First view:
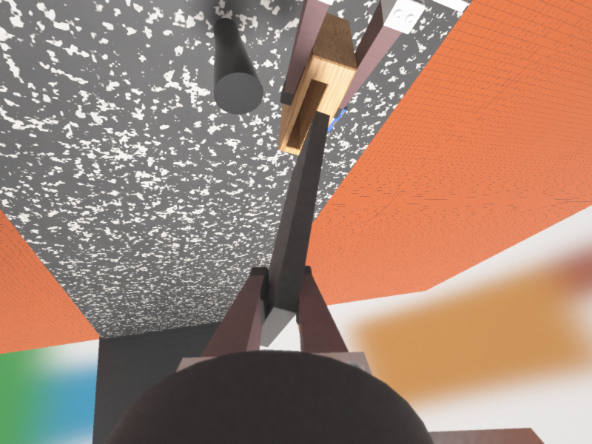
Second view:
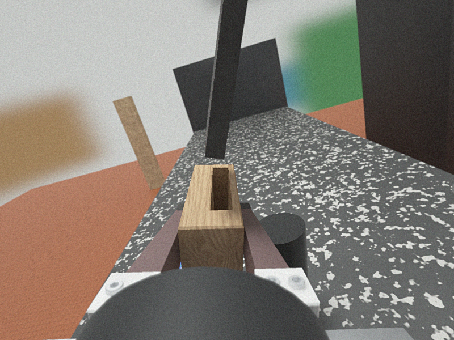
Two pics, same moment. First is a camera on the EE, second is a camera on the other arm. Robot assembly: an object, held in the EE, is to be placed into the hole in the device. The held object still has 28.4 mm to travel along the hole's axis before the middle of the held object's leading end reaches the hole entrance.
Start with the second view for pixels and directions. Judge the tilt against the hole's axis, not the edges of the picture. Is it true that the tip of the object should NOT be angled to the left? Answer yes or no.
yes

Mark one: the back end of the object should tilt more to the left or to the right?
left

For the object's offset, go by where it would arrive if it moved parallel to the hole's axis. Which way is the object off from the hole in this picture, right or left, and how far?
Left, 4 mm

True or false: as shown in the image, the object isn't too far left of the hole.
False

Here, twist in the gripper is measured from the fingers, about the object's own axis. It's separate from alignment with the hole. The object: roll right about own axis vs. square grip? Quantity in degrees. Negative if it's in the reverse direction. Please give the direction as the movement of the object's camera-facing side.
-15

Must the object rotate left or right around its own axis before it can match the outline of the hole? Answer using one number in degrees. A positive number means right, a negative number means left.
-2

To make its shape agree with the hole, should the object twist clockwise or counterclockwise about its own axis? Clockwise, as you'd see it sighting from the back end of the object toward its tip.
Clockwise
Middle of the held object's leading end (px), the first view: (309, 147)
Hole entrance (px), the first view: (304, 118)
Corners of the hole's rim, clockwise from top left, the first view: (311, 79), (327, 84), (299, 150), (285, 146)
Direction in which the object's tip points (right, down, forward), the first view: [0.16, -0.79, 0.59]
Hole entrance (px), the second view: (220, 184)
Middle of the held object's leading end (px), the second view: (213, 142)
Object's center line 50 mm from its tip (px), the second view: (224, 57)
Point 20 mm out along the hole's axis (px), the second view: (220, 156)
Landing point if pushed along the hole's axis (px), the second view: (214, 182)
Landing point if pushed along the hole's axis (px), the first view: (308, 122)
